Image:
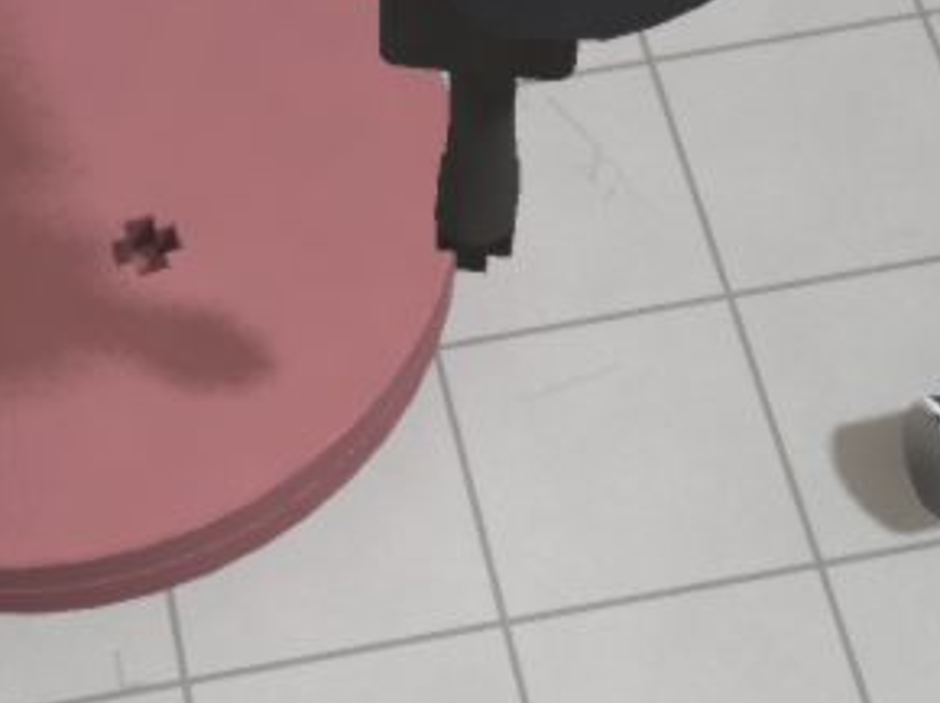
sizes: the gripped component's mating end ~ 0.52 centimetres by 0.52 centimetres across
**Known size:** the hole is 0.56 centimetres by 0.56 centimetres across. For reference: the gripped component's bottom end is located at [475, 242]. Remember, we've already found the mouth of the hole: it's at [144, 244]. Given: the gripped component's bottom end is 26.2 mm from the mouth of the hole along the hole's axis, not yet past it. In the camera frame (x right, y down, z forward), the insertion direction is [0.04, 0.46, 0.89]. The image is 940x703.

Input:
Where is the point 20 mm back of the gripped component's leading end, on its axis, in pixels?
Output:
[485, 48]
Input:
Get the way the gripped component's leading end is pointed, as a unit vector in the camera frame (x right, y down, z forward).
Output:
[0.05, 0.50, 0.87]
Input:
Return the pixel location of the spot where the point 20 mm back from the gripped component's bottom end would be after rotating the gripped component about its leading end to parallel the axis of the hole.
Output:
[491, 60]
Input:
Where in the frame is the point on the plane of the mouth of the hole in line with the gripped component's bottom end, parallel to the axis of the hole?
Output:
[459, 421]
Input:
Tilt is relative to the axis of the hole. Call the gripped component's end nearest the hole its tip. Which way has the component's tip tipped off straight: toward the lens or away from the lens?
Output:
Toward the lens, by 3°.
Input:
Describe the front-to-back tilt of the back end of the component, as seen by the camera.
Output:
Leaning away from the camera
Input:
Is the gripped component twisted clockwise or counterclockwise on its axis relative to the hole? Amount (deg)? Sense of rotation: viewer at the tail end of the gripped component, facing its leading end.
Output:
clockwise, 27°
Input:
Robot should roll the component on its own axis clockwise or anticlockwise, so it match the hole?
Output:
anticlockwise
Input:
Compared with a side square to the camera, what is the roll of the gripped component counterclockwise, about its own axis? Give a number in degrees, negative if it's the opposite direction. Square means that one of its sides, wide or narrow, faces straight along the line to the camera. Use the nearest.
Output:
-5
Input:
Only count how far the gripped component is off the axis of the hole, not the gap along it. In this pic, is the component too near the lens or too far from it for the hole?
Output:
Too near
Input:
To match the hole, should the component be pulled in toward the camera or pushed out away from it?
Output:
Pushed out
